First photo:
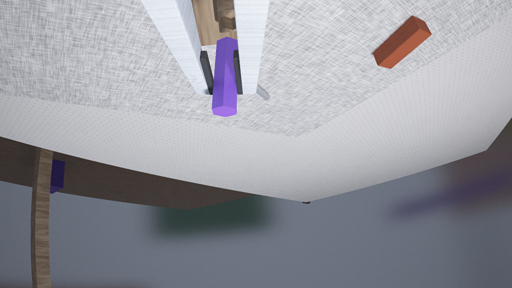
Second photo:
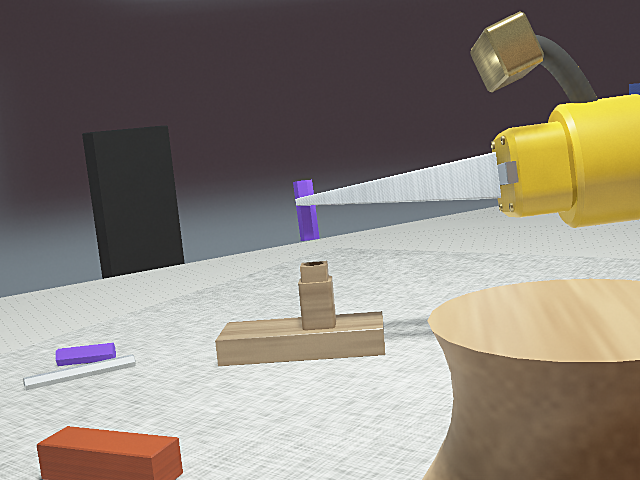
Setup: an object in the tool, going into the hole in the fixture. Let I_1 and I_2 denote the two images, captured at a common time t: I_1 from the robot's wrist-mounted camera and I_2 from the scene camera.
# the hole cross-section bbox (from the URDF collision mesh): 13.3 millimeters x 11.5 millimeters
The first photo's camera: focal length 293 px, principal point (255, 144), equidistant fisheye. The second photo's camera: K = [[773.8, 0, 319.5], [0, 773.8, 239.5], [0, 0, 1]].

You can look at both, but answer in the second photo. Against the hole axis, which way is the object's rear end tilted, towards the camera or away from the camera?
away
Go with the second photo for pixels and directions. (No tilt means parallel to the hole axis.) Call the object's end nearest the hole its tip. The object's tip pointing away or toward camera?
toward
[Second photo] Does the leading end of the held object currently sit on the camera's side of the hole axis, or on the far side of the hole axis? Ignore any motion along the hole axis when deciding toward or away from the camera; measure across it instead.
far side
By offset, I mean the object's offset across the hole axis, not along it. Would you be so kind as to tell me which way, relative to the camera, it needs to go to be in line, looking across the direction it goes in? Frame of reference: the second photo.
Toward the camera
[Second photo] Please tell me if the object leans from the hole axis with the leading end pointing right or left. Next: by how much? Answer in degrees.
2° right
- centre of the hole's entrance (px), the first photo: (232, 21)
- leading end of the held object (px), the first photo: (227, 44)
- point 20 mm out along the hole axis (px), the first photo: (236, 51)
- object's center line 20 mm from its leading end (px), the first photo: (225, 79)
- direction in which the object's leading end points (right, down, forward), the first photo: [0.00, -0.95, 0.31]
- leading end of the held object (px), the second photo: (310, 239)
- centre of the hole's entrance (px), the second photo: (313, 263)
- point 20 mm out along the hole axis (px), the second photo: (310, 231)
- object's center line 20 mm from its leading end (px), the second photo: (305, 206)
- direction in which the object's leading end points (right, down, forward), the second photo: [0.13, 0.99, 0.03]
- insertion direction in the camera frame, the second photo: [0.09, 0.98, 0.16]
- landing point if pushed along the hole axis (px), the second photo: (312, 262)
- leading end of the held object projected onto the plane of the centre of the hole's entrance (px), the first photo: (225, 23)
